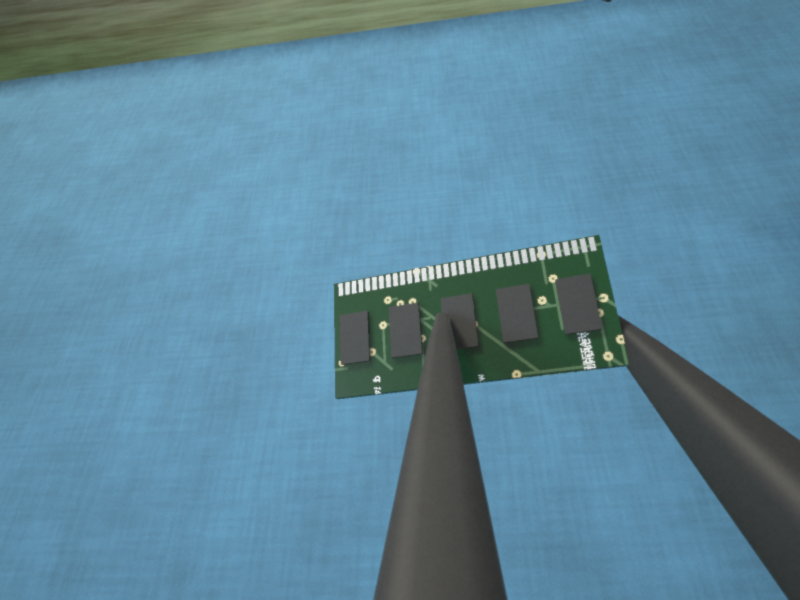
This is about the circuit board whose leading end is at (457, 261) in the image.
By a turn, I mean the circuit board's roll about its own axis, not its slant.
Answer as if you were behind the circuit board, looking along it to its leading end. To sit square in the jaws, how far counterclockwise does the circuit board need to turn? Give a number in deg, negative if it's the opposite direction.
-17.7
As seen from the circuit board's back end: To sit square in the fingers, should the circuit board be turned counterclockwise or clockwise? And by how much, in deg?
17.7° clockwise
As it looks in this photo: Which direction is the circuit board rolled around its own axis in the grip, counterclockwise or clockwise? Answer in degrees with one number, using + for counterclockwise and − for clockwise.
+17.7
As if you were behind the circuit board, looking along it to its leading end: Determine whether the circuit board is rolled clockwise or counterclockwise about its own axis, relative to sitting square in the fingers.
Counterclockwise
